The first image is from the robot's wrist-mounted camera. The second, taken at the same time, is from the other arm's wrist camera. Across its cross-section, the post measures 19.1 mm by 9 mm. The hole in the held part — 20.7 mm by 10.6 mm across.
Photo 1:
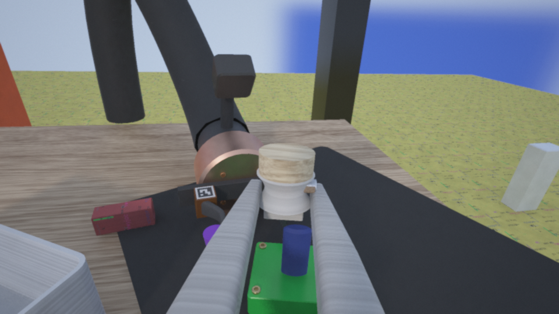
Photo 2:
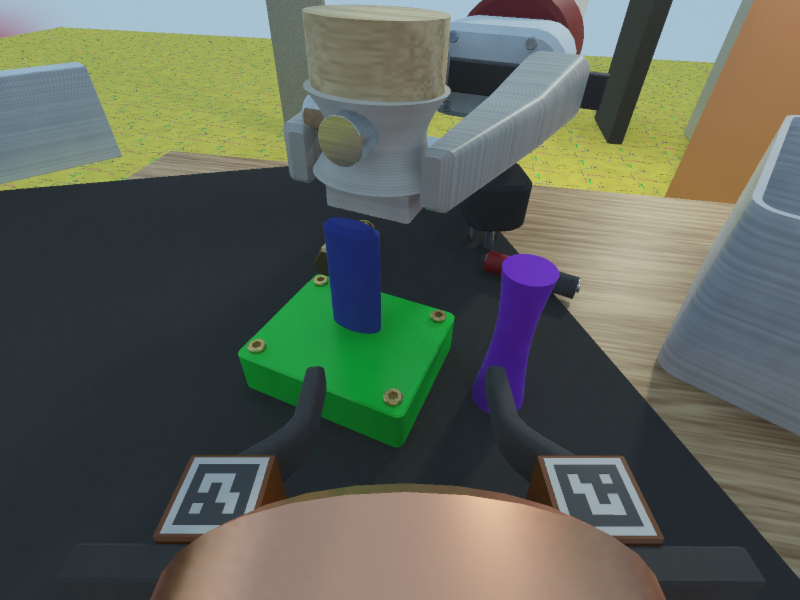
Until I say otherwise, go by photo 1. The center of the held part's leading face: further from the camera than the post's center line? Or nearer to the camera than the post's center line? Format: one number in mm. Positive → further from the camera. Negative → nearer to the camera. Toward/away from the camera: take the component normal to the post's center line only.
+1.3

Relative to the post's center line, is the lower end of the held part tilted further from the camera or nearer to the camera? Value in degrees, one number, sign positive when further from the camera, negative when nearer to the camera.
0

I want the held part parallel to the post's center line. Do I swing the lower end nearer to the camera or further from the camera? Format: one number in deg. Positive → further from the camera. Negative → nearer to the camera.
0

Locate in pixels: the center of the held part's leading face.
(283, 212)

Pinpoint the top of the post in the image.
(297, 227)

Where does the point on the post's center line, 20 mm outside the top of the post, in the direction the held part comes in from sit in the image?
(300, 202)

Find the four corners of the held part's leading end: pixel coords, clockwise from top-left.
(265, 205), (302, 207), (302, 221), (263, 218)

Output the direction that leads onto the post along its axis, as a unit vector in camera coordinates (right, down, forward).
[-0.04, 0.90, 0.44]

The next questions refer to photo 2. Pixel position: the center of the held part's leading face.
(377, 203)

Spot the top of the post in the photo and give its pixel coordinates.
(350, 223)

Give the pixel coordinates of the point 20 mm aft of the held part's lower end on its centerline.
(376, 130)

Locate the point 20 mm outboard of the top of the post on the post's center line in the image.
(346, 159)

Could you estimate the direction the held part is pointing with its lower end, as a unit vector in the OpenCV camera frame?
[-0.02, 0.76, 0.64]

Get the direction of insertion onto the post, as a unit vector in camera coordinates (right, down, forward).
[-0.02, 0.77, 0.64]

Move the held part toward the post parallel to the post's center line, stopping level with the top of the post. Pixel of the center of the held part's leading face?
(378, 233)

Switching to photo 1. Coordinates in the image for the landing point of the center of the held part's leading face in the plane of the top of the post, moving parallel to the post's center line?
(282, 224)

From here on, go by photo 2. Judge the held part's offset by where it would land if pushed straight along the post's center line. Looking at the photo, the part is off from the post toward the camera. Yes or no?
Yes

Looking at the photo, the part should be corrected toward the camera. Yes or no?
No
